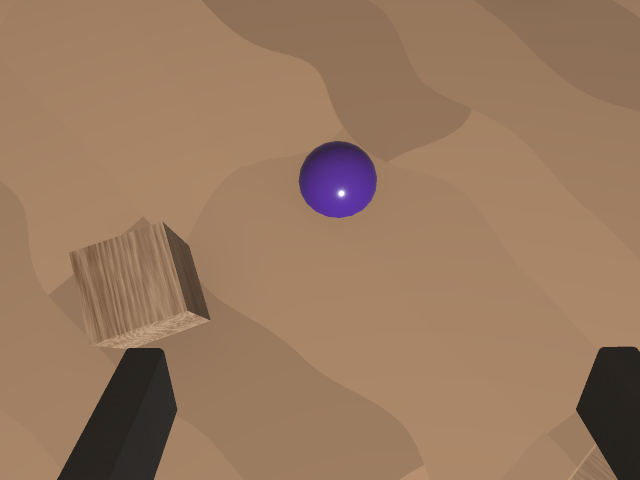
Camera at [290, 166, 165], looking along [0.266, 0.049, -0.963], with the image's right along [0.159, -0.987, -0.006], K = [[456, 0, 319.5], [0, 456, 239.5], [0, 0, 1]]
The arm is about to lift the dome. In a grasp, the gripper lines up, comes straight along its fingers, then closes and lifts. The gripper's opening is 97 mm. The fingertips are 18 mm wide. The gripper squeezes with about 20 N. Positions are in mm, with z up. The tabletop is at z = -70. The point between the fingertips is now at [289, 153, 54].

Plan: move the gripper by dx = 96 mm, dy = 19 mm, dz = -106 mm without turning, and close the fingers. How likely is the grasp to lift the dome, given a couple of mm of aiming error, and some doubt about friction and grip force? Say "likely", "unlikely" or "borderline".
unlikely

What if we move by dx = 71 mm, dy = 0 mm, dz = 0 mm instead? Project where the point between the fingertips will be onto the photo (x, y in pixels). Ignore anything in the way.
[410, 114]
